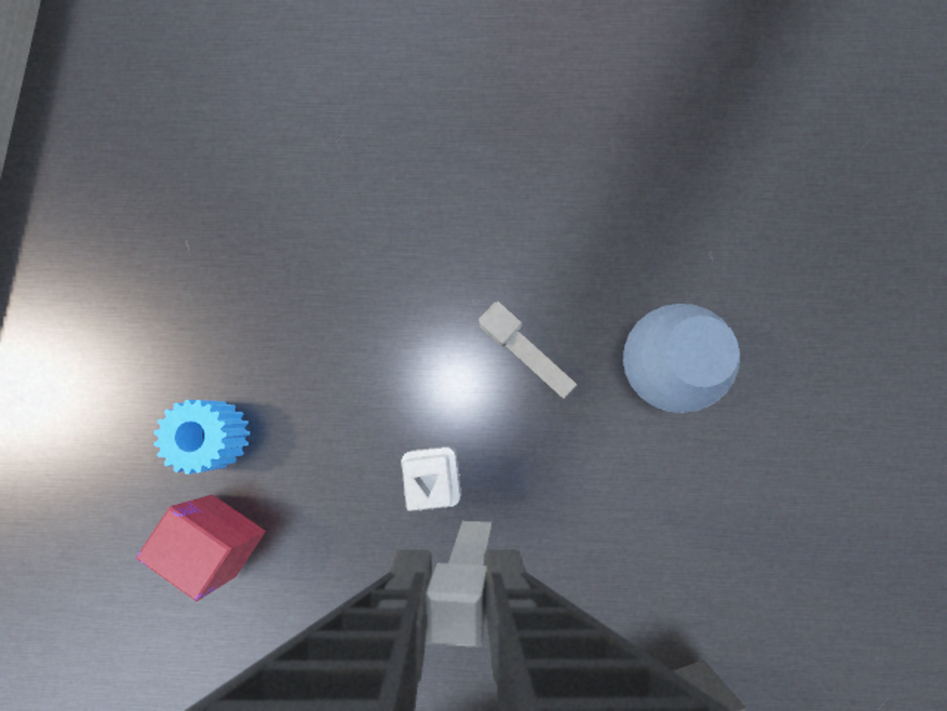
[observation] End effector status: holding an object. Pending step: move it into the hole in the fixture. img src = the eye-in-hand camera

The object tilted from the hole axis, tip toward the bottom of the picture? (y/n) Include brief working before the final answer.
Tip at (477, 529)
30 mm back along its center line: (461, 588)
If it were straight, that would be at (474, 558)
The difference has a component of 30.6 px toward the bottom of the picture
At about 4.99 px/mm, that's 30.6 / 4.99 = 6.1 mm
Its rear end leans asin(6.1 / 30) = 12° that way, so its tip points toward the top of the picture
=> No
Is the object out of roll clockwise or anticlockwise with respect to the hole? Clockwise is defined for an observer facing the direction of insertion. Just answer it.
Clockwise
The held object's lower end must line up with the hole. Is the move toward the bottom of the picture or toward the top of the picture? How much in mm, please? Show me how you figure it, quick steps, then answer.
Tip at (477, 529), hole at (426, 483)
Gap along the axis ≈ 34.8 mm
Pushed straight in, it lands at (479, 506)
Its miss has a component of 22.9 px toward the bottom of the picture
Scale that way ≈ 3.12 px/mm
Offset = 22.9 / 3.12 = 7.3 mm
=> Up, 7.3 mm
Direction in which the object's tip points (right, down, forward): [0.12, -0.11, 0.99]
